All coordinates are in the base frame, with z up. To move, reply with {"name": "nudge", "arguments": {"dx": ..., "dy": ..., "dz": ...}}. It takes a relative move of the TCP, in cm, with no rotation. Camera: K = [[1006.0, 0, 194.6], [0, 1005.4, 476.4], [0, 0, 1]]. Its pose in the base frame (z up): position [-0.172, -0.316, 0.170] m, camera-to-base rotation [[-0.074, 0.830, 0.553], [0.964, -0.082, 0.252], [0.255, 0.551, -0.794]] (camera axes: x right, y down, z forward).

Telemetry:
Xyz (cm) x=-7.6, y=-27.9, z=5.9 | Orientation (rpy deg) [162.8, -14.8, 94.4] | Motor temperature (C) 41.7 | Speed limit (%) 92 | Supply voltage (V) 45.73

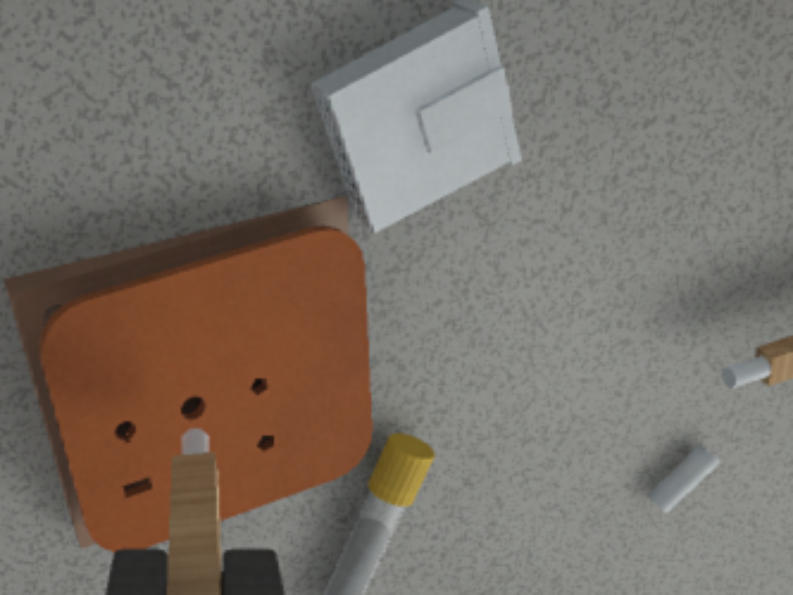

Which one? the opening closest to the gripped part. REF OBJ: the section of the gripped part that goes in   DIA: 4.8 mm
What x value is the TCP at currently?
-7.6
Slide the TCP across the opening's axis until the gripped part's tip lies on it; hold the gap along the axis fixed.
{"name": "nudge", "arguments": {"dx": 0.0, "dy": 0.4, "dz": 0.0}}
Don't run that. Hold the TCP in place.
{"name": "nudge", "arguments": {"dx": 0.0, "dy": 0.0, "dz": 0.0}}
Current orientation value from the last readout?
[162.8, -14.8, 94.4]
